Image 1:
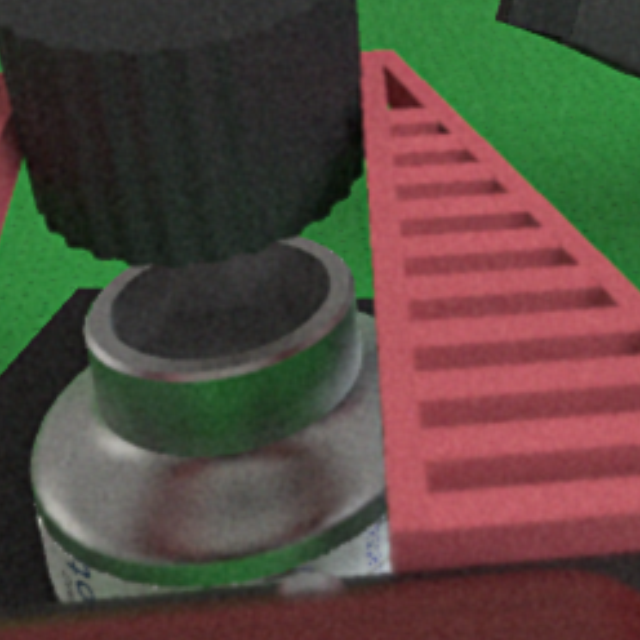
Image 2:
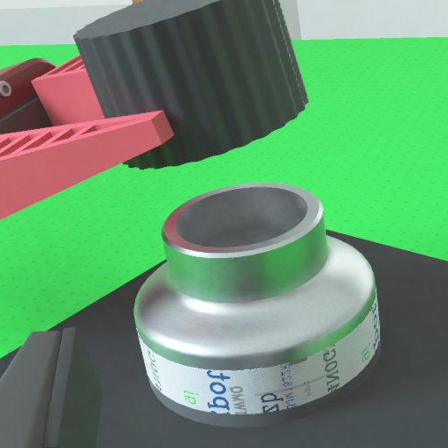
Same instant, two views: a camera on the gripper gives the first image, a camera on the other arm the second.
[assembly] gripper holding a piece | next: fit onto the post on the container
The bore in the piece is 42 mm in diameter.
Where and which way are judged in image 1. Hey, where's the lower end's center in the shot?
(205, 160)
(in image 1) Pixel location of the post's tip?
(221, 294)
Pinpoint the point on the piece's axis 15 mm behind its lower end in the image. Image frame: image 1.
(190, 69)
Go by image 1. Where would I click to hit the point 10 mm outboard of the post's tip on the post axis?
(213, 236)
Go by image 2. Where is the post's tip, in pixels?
(241, 215)
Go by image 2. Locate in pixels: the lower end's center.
(214, 127)
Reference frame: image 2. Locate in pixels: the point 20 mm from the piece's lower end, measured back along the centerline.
(186, 47)
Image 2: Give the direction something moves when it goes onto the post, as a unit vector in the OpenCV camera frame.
[0.13, 0.88, 0.45]
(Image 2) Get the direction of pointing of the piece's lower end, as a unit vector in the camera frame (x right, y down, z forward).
[0.29, 0.88, 0.38]
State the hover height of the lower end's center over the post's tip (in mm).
23.6
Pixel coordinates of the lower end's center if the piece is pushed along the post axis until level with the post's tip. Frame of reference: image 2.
(229, 215)
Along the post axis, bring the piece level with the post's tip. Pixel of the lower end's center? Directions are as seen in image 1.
(225, 304)
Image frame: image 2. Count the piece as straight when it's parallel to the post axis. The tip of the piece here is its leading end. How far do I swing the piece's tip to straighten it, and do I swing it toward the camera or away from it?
5°, away from the camera
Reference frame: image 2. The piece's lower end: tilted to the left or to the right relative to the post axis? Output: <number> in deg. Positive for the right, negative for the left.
9
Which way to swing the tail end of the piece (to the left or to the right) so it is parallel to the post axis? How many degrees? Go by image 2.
9° right
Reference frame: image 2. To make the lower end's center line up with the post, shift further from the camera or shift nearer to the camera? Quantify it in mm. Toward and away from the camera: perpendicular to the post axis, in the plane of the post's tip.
0.8 mm nearer
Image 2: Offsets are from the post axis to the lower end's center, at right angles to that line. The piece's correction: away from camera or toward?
Toward the camera.
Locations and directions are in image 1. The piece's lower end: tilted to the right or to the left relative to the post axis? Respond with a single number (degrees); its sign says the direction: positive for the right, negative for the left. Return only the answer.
1
